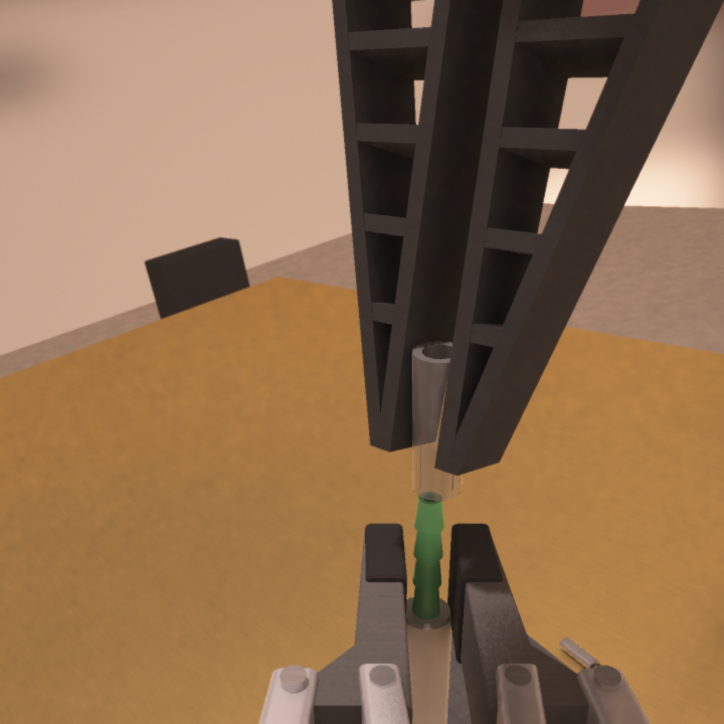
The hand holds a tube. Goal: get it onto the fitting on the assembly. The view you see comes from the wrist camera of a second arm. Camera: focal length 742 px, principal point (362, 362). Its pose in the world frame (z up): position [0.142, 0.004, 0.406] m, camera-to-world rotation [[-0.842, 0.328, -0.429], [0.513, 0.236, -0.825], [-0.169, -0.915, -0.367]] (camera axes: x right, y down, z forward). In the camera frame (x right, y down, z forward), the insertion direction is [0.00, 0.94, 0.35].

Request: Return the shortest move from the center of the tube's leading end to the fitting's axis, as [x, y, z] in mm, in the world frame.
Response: [0.6, -1.4, 0.2]
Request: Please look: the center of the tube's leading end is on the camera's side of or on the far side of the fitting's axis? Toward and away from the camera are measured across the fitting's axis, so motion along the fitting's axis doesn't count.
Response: camera's side
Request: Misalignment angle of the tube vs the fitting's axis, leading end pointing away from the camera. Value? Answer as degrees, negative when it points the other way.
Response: 4
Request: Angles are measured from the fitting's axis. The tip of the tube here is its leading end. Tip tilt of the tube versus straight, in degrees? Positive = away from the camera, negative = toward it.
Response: +4°
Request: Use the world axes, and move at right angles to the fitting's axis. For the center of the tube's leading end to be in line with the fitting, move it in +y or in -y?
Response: -y
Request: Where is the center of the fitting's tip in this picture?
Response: (430, 497)
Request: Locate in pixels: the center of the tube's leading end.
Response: (436, 487)
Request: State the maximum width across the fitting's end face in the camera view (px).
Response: 24
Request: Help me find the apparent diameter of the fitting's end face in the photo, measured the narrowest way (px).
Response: 12
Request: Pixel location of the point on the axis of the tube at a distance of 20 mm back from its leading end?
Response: (438, 404)
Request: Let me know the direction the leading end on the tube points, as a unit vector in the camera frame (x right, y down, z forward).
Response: [0.03, 0.91, 0.42]
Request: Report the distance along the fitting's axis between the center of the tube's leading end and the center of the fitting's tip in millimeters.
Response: 3.1 mm
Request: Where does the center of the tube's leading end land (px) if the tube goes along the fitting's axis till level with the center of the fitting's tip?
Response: (436, 499)
